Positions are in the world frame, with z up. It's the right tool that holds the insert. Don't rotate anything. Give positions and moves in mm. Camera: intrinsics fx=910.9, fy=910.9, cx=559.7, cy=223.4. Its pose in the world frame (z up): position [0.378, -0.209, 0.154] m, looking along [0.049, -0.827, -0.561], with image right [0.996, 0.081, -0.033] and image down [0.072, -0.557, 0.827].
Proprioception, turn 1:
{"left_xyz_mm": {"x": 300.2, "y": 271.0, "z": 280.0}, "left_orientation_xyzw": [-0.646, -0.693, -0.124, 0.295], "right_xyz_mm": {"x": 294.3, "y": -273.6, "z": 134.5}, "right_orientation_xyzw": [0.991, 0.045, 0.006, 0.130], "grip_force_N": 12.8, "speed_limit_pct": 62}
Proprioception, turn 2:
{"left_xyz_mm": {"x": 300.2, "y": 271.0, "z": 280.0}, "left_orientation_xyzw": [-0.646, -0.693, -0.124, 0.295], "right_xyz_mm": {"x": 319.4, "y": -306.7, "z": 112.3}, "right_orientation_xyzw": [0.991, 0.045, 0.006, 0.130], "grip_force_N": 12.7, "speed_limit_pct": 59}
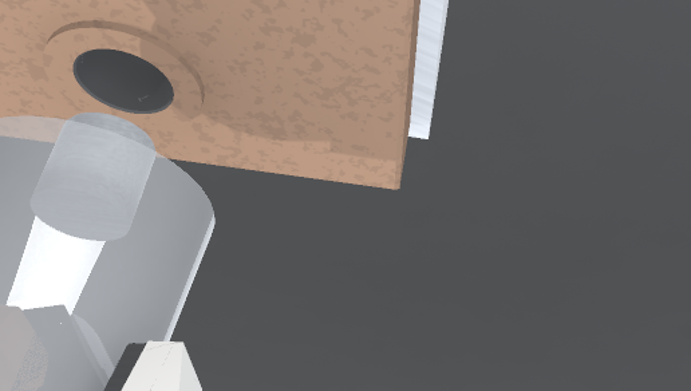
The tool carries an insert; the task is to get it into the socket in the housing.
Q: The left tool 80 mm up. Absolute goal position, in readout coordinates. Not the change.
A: {"x": 300.2, "y": 271.0, "z": 360.0}
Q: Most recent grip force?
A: 12.7 N
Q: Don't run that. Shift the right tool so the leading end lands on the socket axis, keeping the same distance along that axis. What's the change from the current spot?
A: {"x": -2.8, "y": -2.7, "z": 0.0}
